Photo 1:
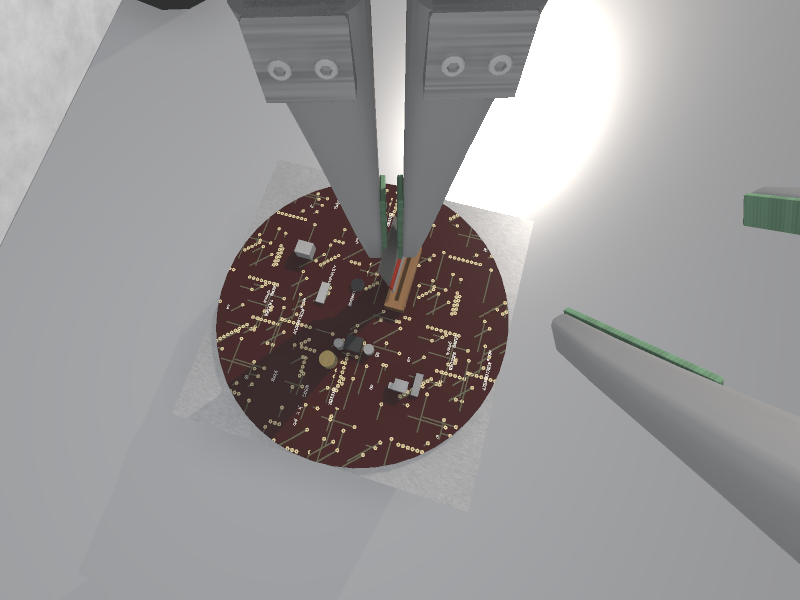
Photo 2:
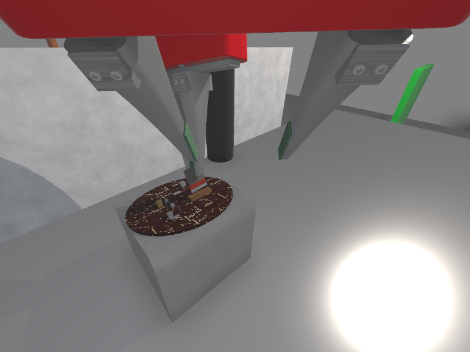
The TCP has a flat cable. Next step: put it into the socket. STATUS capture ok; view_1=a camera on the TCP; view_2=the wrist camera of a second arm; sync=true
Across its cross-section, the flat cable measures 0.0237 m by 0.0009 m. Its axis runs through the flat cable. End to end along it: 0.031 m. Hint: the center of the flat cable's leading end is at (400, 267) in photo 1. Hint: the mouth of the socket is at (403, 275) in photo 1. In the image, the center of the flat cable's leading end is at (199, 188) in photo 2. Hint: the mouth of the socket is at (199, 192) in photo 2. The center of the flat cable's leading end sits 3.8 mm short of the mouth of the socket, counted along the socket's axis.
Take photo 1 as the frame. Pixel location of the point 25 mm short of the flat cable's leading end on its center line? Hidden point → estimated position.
(389, 248)

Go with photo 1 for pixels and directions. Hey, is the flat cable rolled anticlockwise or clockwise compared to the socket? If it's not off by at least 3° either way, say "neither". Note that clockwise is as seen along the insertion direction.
neither

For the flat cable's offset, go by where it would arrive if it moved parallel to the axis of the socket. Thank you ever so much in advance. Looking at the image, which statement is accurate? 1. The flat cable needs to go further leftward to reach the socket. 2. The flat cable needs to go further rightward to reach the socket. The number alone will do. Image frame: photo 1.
2

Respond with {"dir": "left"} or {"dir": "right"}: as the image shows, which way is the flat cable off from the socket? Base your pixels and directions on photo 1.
{"dir": "left"}

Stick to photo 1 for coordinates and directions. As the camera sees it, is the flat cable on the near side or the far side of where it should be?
the far side

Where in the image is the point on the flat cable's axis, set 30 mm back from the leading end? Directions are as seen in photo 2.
(191, 167)

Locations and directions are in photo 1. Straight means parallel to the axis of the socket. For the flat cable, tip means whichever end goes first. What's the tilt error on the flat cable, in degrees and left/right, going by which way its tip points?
9° right

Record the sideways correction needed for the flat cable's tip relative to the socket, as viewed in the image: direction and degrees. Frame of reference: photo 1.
Left, 9°

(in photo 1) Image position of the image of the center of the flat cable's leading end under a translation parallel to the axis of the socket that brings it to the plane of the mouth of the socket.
(400, 270)

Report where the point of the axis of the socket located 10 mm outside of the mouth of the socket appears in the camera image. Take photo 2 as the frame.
(198, 185)

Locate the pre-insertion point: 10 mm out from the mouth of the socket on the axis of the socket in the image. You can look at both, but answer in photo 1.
(403, 268)

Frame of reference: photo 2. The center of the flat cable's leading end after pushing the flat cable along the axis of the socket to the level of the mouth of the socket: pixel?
(200, 191)

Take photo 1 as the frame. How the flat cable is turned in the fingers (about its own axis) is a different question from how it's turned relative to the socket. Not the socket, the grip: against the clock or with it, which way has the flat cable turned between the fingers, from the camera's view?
with

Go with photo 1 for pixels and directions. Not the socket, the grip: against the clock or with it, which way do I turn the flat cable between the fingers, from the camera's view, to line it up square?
against

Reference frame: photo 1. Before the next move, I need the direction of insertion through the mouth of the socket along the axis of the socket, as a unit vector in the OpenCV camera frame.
[0.05, 0.29, 0.96]

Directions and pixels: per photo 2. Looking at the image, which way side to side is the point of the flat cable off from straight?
Right

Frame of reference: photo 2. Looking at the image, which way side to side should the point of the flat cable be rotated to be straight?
Left
